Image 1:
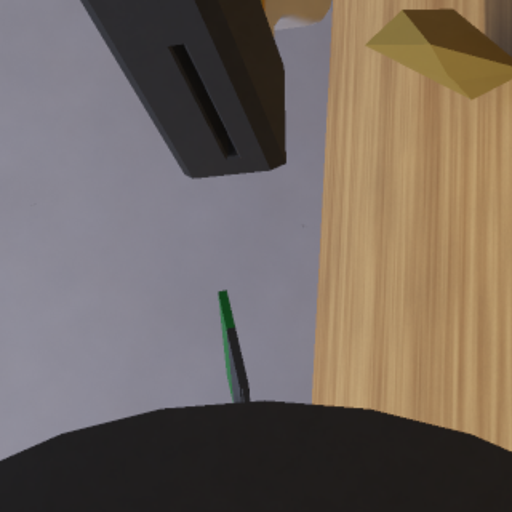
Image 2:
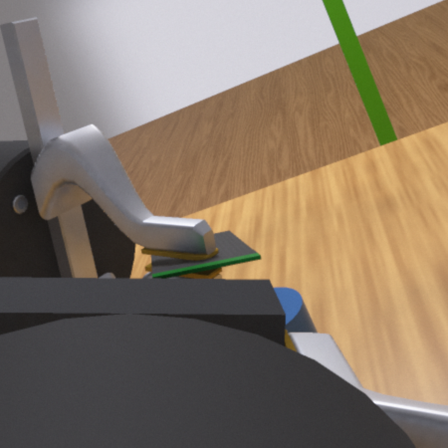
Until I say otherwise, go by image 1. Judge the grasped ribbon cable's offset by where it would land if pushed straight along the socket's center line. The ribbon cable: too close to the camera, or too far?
Too far

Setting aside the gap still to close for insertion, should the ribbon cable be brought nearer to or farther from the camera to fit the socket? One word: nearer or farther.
nearer

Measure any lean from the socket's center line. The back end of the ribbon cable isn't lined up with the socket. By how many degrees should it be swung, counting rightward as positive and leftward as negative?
-12°

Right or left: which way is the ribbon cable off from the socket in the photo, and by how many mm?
Right, 2 mm

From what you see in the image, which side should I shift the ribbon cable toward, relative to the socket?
The left

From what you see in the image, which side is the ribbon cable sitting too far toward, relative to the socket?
The right

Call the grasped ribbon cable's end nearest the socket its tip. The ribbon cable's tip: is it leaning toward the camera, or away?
away

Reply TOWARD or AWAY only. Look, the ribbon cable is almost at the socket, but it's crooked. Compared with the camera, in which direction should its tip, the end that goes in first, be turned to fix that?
TOWARD

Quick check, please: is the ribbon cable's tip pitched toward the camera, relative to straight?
No

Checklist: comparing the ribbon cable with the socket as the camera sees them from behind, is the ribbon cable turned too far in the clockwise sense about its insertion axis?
Yes
